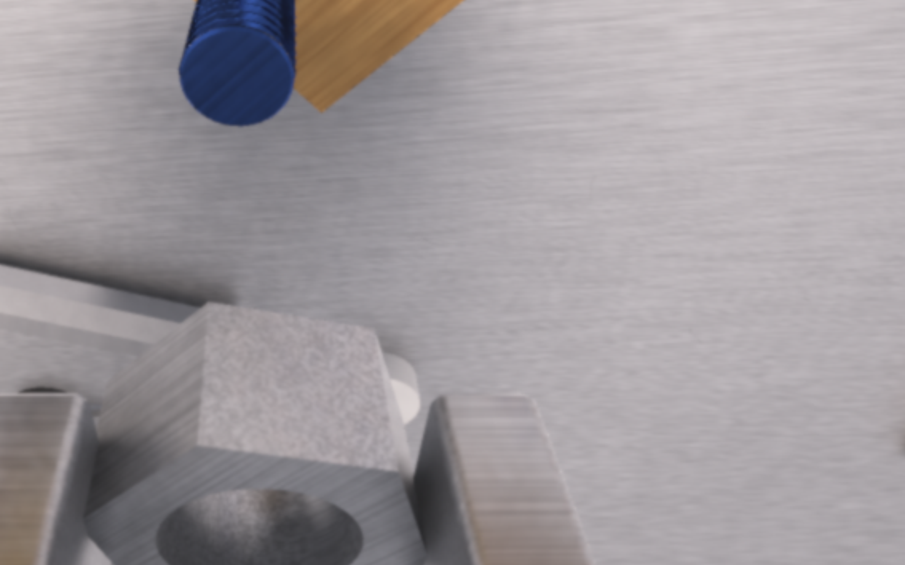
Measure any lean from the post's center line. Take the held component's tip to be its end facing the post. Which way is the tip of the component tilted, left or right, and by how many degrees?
Left, 2 degrees

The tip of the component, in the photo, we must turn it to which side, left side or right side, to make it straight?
right

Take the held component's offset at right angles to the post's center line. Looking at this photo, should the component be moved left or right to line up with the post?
It should be moved left.

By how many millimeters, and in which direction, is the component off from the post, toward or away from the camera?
12 mm away from the camera

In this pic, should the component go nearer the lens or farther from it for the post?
Nearer
